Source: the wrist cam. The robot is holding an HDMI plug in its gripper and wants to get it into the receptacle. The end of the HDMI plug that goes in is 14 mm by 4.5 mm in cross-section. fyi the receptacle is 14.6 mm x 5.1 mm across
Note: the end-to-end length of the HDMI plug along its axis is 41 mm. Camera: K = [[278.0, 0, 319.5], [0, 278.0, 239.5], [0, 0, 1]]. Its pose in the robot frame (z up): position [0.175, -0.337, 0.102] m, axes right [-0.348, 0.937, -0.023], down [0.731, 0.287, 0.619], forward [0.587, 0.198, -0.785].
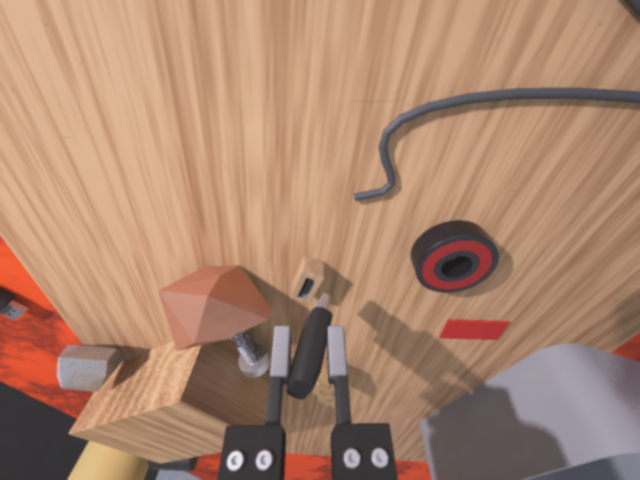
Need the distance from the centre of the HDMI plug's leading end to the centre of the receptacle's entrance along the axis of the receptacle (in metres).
0.0065 m
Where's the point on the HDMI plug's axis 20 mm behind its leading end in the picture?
[313, 339]
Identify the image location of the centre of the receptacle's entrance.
[306, 288]
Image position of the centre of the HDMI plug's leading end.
[322, 303]
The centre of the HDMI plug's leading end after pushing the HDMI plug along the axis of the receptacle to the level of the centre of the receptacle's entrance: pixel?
[322, 292]
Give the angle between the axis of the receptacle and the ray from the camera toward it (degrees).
48°
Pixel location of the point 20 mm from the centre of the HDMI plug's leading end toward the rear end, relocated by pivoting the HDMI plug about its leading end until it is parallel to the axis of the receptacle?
[321, 342]
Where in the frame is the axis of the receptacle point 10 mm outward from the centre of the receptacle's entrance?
[305, 305]
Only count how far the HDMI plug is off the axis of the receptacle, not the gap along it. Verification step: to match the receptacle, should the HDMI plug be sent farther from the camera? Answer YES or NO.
NO
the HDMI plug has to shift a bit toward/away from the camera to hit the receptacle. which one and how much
toward, 2.3 mm
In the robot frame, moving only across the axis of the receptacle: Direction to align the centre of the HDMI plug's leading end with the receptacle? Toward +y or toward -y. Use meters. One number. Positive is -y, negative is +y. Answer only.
0.0082
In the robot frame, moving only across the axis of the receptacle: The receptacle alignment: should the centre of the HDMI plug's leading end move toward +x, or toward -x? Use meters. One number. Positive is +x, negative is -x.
0.0002
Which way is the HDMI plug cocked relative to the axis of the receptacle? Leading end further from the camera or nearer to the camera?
Further
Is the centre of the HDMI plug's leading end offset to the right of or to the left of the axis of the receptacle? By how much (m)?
Right, 0.0079 m
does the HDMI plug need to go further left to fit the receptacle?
yes
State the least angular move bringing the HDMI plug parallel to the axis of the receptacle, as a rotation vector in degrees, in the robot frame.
[-11, 1, 0]
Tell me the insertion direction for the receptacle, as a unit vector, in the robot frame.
[0.00, 0.00, -1.00]
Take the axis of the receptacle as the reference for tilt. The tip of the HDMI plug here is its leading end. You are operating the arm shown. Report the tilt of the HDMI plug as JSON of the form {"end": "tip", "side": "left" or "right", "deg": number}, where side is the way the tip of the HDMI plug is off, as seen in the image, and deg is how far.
{"end": "tip", "side": "right", "deg": 10}
